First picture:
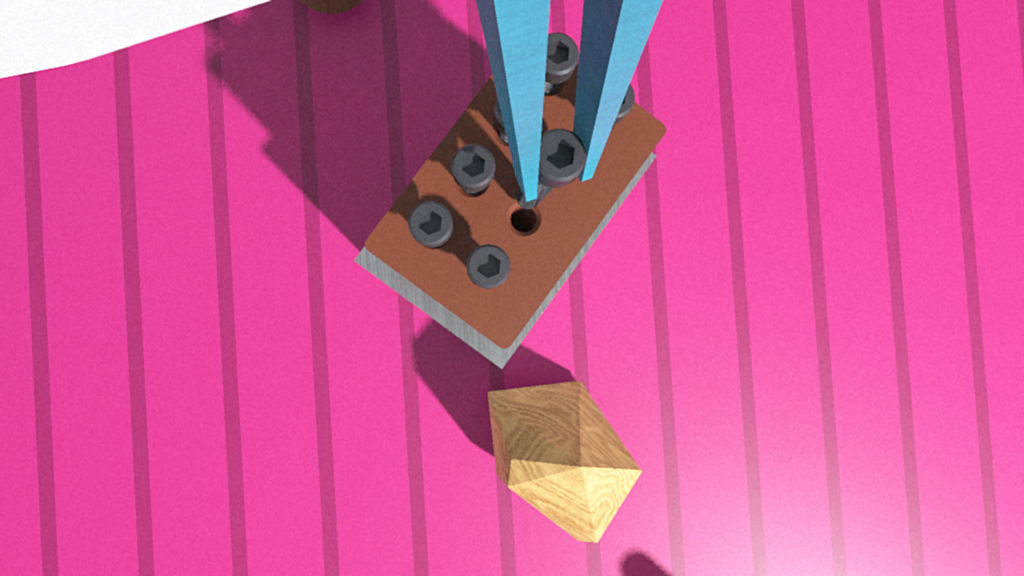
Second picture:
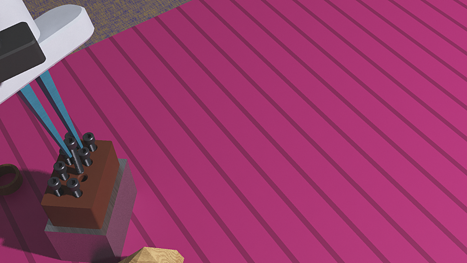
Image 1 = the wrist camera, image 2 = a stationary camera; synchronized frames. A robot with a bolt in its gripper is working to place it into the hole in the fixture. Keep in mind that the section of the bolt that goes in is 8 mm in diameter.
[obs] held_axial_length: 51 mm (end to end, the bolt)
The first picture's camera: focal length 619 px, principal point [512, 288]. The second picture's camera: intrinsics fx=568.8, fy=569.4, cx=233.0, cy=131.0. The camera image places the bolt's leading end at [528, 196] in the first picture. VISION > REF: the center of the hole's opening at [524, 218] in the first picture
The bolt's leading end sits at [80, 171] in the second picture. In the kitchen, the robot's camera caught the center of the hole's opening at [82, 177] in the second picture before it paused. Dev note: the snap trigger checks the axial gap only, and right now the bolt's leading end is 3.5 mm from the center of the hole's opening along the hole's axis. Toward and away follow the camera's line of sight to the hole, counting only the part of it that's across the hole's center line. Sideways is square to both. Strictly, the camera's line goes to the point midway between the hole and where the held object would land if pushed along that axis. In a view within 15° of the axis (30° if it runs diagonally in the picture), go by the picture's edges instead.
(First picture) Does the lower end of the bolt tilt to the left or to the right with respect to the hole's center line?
Left
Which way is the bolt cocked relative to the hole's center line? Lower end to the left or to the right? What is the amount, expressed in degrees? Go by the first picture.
2° left
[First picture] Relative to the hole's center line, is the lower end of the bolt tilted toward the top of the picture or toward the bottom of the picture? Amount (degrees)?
1° down
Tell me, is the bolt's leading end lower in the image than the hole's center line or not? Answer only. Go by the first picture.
No
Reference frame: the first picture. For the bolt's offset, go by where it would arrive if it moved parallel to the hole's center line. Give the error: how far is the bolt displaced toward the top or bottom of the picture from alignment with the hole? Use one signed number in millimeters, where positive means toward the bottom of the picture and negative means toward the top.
-6.3 mm
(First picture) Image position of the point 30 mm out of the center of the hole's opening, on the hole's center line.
[535, 202]
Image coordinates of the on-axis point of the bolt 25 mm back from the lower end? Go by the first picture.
[541, 179]
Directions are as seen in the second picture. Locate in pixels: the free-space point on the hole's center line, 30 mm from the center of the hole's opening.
[75, 161]
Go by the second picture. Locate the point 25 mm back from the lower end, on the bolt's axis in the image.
[75, 156]
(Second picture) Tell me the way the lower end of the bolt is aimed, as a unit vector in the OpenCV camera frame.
[0.02, 0.66, 0.75]
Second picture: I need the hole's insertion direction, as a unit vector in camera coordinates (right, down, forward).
[0.05, 0.64, 0.77]
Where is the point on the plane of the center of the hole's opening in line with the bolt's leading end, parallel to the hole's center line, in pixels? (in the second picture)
[81, 173]
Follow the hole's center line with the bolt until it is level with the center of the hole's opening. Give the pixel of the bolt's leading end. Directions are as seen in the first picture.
[526, 198]
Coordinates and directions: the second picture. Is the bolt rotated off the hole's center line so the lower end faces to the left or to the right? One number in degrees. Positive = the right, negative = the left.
-2
